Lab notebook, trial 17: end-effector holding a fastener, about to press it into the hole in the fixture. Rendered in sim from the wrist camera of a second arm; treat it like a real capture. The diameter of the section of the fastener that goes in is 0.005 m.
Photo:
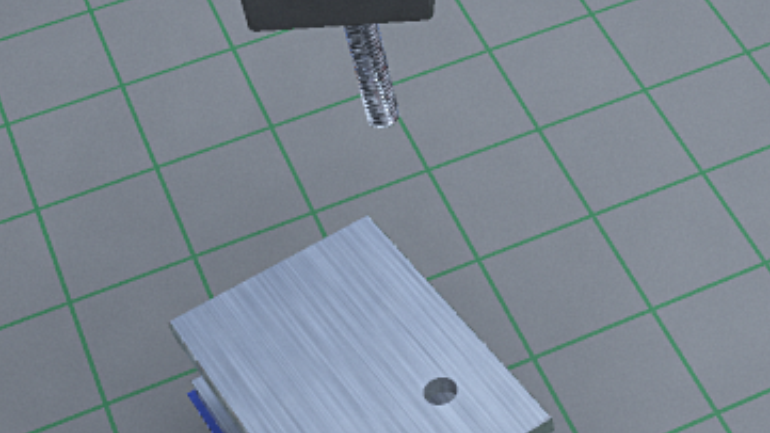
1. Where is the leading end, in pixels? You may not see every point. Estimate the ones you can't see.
(383, 118)
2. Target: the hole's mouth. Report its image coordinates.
(440, 391)
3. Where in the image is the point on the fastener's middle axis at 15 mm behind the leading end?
(364, 38)
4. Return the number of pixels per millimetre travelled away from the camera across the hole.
4.4
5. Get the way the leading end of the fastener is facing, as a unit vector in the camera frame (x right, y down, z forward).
[0.13, 0.73, 0.67]
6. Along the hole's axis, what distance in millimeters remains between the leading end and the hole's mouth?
60.9 mm
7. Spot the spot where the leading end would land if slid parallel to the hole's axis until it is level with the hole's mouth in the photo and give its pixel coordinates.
(441, 375)
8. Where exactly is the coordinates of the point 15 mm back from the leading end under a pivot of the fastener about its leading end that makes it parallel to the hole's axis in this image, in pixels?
(366, 40)
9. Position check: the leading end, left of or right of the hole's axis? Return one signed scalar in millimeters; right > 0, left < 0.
0.7
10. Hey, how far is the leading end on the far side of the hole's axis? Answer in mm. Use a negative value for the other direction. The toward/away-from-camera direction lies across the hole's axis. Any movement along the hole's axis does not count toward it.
3.4
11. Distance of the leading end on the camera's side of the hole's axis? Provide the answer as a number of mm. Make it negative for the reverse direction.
-3.4
